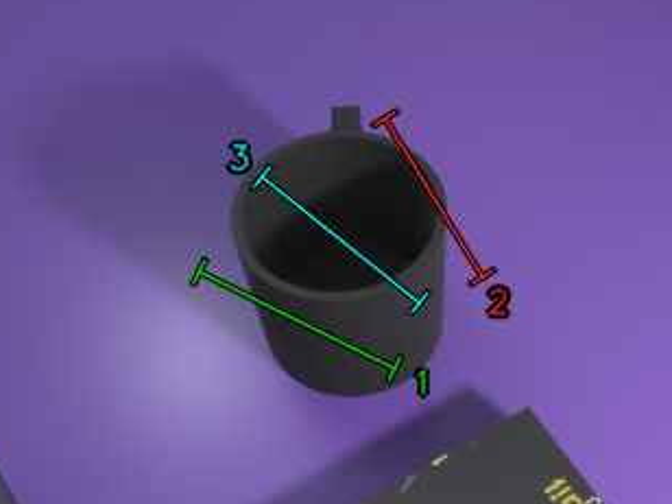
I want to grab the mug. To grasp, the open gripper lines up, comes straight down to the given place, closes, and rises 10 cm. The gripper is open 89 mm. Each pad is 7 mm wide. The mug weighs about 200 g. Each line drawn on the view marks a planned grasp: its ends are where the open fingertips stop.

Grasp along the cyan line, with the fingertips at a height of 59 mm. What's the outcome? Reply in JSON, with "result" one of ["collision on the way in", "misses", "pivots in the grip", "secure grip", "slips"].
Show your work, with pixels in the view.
Open fingertips: (262, 177) and (419, 303)
Way in: clear.
The fingers overlap it by 17 mm from their tips.
Width at the pads: 80 mm
Once gripped, the pads press on it head-on.
Weight: about 200 g
Center of mass: (349, 266), 6 mm horizontally from the middle of where it's gripped
The pads can hold that.
Answer: {"result": "secure grip"}
